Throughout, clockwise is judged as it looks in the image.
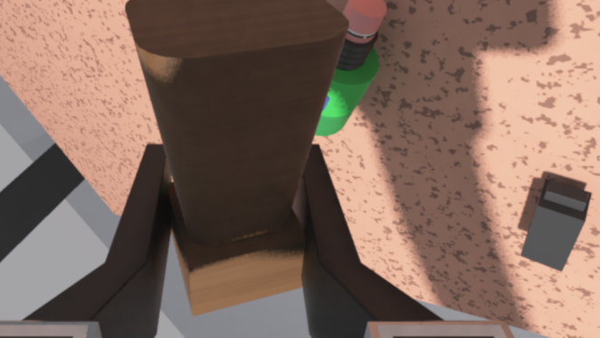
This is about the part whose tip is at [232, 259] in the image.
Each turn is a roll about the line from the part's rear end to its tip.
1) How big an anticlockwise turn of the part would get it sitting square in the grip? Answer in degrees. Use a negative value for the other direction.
-17
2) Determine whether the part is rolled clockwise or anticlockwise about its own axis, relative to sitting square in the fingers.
Anticlockwise
